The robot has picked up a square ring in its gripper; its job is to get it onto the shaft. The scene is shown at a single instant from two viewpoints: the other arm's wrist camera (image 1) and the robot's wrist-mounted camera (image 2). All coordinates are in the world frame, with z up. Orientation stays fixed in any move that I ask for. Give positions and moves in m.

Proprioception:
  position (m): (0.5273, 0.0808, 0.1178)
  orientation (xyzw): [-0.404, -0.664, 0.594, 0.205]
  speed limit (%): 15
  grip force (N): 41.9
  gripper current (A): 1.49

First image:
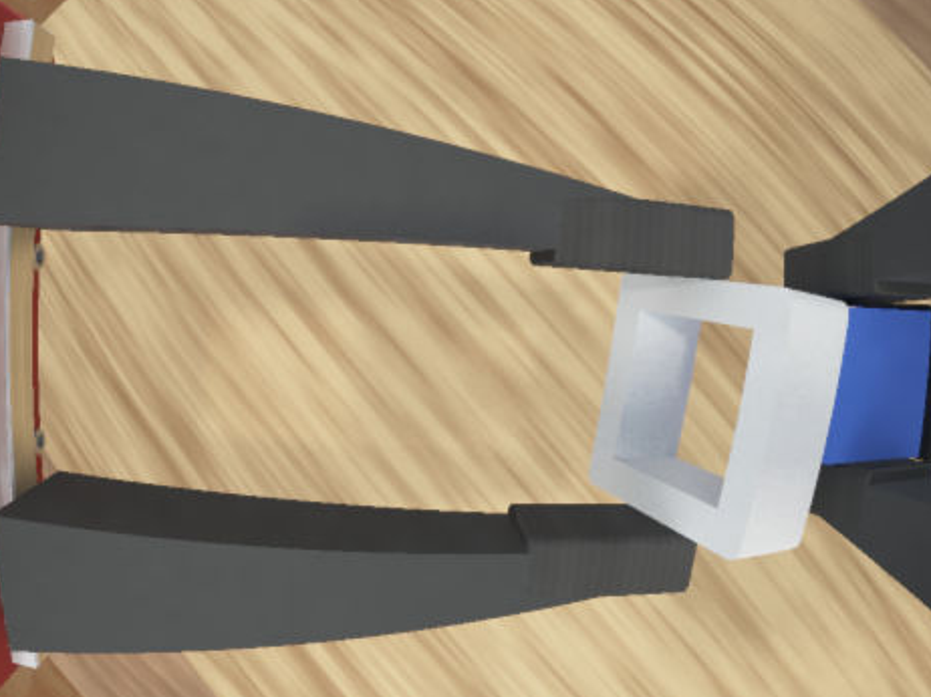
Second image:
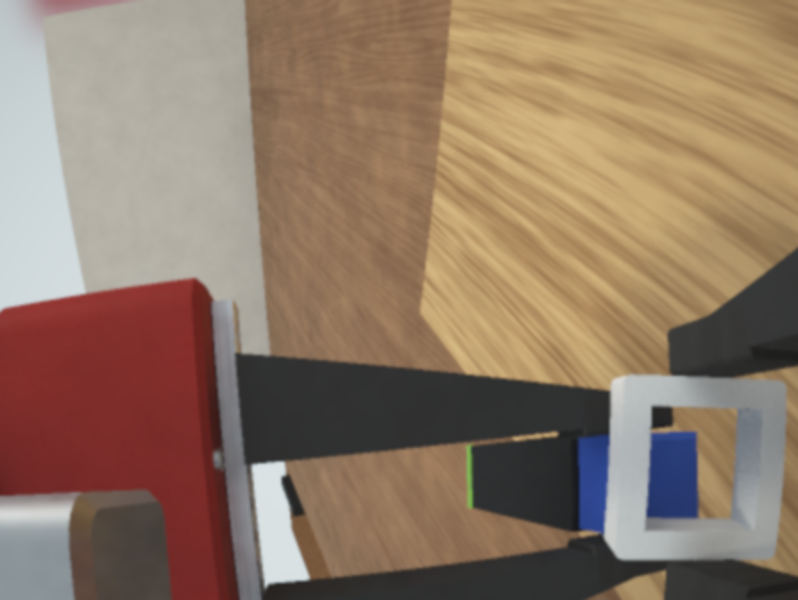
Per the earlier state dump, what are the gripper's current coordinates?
(0.5273, 0.0808, 0.1178)
